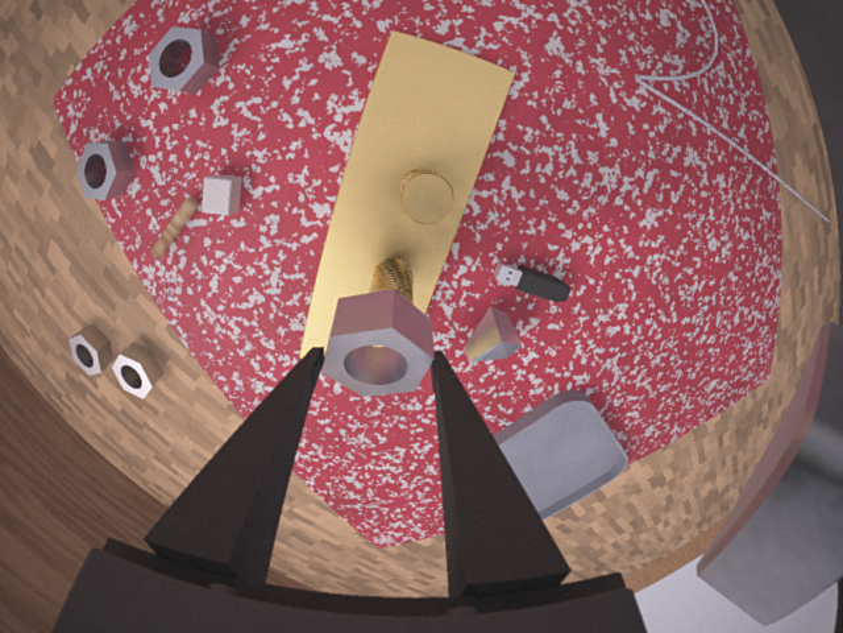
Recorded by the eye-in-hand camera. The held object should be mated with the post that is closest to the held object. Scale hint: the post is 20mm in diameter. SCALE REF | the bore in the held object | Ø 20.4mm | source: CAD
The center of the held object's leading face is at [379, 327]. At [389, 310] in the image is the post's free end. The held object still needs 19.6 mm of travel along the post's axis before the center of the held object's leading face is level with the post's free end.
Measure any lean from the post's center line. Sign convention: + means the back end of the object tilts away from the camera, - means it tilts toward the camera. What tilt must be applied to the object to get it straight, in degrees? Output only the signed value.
-19
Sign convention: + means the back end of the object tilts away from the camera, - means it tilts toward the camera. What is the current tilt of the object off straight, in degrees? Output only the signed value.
+19
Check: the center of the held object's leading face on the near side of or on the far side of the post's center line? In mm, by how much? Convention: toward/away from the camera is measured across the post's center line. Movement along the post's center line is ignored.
Near side, 2.6 mm
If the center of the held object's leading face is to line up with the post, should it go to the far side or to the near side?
Far side
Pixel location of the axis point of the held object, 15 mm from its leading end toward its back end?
[376, 361]
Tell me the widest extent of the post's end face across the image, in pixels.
46 px
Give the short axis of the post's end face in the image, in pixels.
41 px
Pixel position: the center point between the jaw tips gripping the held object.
[377, 354]
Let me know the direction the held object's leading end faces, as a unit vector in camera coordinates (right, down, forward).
[0.01, -0.71, 0.70]
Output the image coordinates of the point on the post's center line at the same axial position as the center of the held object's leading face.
[386, 334]
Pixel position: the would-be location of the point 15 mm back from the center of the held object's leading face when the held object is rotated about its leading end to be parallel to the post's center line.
[375, 349]
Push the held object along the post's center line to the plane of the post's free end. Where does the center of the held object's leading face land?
[382, 304]
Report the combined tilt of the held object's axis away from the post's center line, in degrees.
19°
